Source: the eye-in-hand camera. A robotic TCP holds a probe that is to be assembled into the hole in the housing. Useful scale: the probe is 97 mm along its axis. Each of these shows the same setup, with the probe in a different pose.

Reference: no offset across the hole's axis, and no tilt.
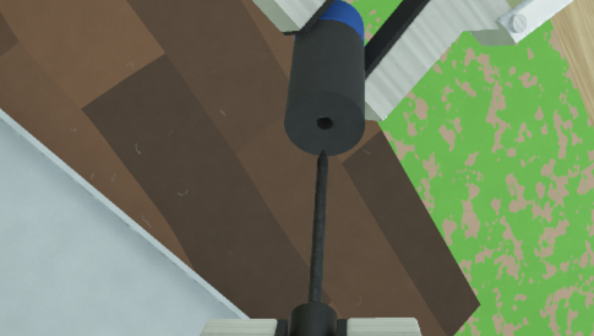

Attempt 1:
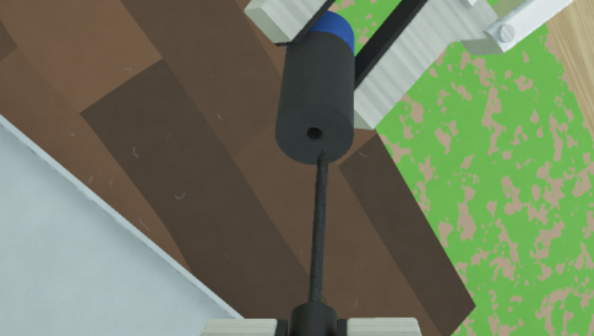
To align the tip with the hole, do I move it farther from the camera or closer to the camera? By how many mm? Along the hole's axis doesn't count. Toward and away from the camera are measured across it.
farther, 3.9 mm
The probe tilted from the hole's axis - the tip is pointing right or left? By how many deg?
0°
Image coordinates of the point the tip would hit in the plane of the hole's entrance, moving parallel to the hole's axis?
(325, 118)
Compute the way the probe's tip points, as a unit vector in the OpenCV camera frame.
[-0.03, -0.62, 0.78]

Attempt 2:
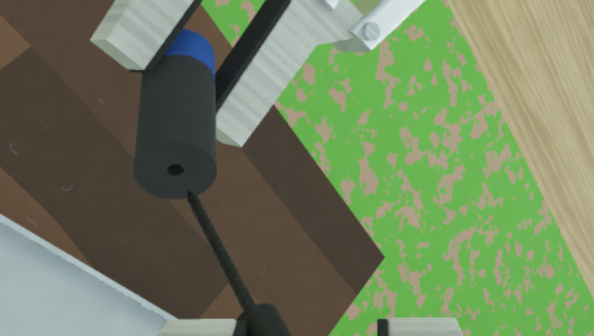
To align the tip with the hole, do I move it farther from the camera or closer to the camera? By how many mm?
farther, 2.4 mm
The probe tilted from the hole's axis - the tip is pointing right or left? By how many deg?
left, 15°
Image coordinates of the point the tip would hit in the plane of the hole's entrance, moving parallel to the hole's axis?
(189, 162)
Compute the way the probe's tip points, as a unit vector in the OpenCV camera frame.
[-0.45, -0.45, 0.77]

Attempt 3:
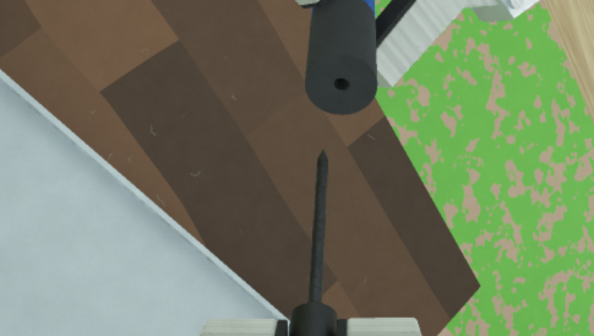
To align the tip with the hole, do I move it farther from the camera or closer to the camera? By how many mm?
farther, 3.0 mm
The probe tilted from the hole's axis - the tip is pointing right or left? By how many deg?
0°
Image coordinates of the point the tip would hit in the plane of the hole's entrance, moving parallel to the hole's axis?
(327, 72)
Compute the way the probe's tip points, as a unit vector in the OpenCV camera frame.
[-0.03, -0.62, 0.78]

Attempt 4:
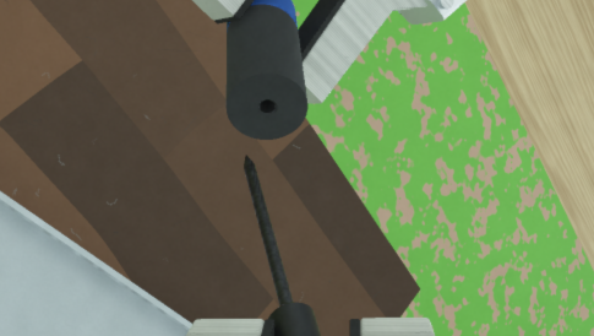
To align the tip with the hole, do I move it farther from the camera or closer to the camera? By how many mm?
closer, 2.5 mm
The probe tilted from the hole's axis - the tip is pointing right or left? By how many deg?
left, 8°
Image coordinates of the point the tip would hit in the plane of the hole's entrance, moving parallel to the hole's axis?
(245, 119)
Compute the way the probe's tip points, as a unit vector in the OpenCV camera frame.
[-0.30, -0.60, 0.75]

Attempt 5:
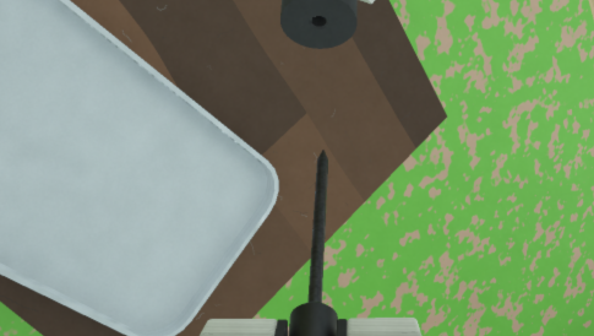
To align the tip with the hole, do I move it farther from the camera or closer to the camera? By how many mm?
closer, 2.8 mm
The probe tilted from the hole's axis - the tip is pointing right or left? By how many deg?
right, 1°
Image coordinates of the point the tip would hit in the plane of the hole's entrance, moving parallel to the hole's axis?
(326, 33)
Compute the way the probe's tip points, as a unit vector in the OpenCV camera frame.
[-0.03, -0.62, 0.78]
